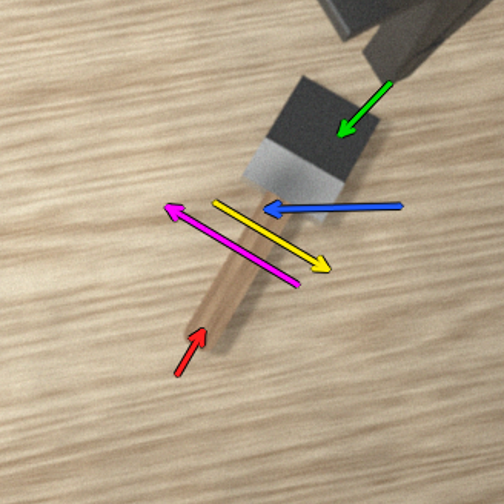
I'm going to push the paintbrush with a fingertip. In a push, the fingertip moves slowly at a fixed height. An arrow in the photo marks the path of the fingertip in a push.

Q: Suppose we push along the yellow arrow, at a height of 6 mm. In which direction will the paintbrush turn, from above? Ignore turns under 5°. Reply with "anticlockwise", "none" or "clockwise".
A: anticlockwise
